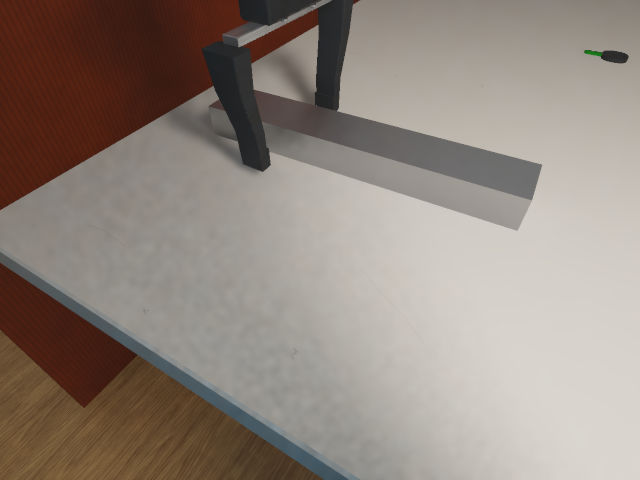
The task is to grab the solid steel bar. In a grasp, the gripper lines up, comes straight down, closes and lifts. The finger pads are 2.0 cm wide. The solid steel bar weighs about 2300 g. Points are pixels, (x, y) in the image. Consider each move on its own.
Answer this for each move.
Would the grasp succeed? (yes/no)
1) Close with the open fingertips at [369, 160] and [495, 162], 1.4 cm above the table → no
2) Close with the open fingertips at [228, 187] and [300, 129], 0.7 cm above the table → no
